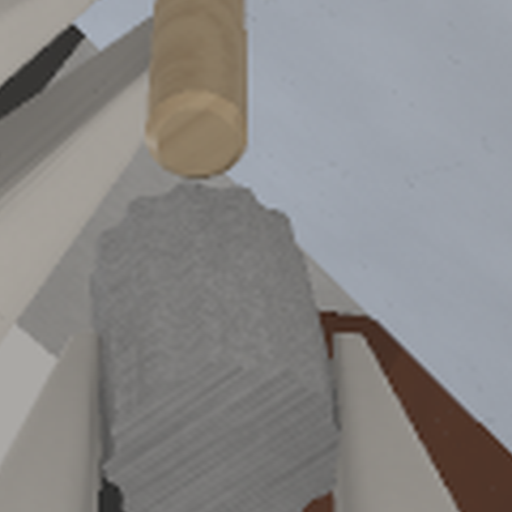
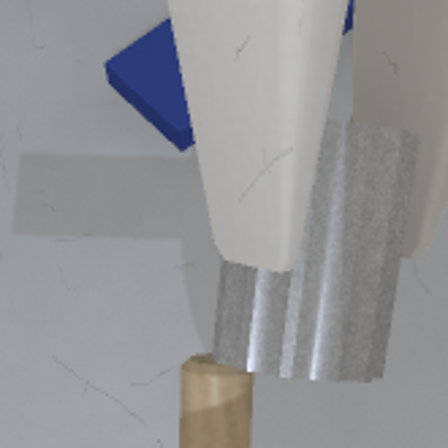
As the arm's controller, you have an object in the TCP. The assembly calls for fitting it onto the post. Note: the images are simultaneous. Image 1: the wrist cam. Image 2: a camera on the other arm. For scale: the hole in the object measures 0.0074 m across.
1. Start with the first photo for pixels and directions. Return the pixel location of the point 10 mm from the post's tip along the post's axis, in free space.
(194, 226)

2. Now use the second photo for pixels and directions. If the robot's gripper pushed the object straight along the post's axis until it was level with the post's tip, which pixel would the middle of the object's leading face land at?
(296, 378)

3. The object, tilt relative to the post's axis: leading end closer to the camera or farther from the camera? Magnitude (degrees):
5° closer

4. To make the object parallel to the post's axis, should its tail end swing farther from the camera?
no

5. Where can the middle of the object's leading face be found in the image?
(296, 367)

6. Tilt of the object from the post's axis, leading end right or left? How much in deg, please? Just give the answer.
4° left

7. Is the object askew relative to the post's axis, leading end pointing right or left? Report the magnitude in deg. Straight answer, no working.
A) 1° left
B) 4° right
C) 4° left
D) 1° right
C

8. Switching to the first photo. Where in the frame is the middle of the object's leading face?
(197, 270)

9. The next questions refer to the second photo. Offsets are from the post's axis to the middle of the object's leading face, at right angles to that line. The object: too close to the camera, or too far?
Too close

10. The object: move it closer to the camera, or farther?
Farther

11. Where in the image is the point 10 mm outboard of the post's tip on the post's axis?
(220, 250)

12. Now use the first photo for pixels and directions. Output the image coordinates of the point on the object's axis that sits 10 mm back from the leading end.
(210, 358)

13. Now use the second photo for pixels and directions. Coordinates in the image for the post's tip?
(217, 359)

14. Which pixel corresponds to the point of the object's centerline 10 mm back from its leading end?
(311, 250)

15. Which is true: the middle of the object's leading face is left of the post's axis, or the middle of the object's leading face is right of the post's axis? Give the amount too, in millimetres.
7.4 mm right

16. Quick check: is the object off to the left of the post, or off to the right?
It's off to the right.

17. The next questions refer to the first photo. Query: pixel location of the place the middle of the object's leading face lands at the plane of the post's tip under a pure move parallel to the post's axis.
(197, 262)

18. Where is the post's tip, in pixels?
(196, 142)

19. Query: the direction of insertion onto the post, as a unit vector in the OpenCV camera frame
[-0.01, -0.63, 0.78]
